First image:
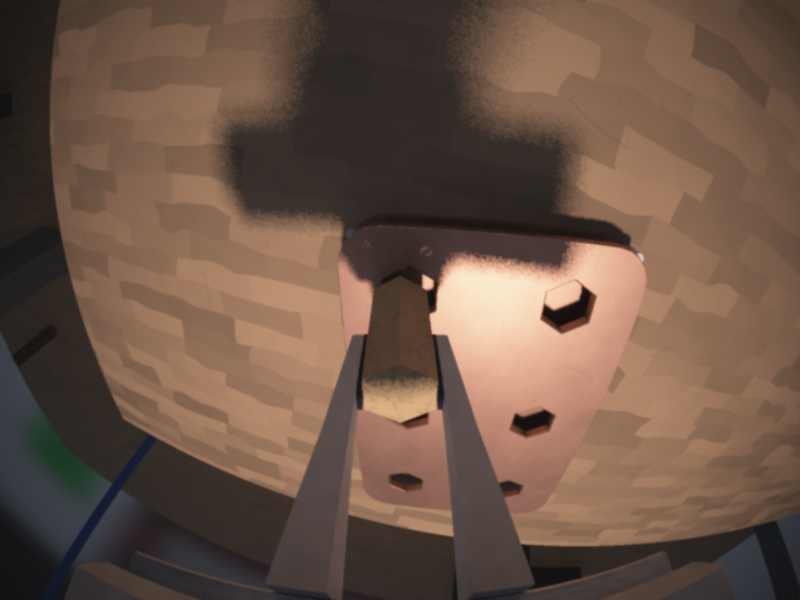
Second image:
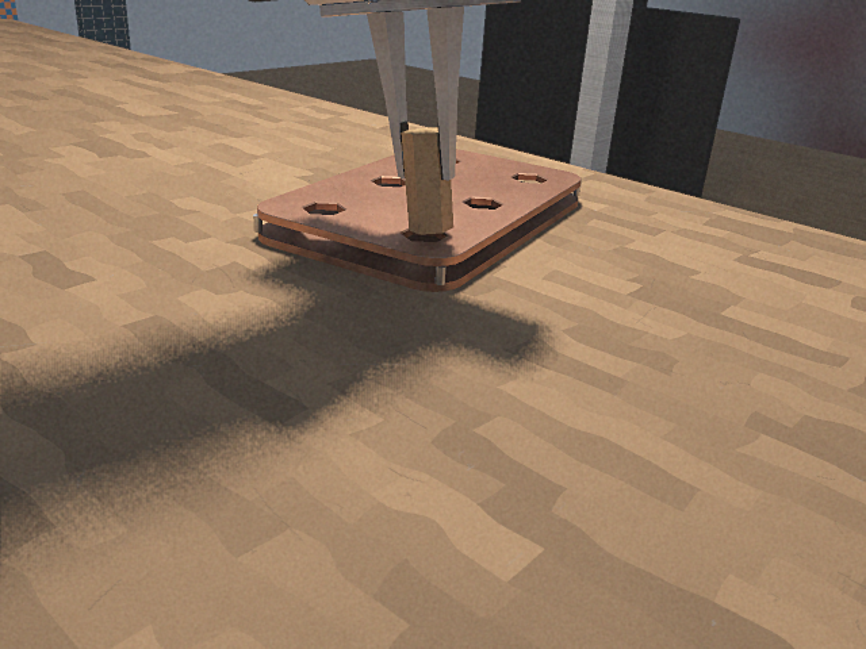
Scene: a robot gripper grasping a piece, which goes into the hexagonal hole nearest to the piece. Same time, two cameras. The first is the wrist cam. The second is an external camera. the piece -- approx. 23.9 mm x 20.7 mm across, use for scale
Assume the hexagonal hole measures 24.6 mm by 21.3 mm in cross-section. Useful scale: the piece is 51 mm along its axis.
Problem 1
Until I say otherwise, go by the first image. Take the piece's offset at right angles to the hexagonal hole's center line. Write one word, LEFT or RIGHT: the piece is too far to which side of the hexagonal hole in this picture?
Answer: LEFT
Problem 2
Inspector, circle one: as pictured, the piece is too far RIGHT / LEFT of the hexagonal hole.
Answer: Left
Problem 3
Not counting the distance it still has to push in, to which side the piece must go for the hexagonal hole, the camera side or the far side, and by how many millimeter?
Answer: To the camera side, 2.7 mm.
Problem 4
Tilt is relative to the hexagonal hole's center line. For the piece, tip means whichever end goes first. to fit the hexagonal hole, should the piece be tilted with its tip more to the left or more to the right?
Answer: right
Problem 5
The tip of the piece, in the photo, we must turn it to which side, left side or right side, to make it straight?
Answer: right
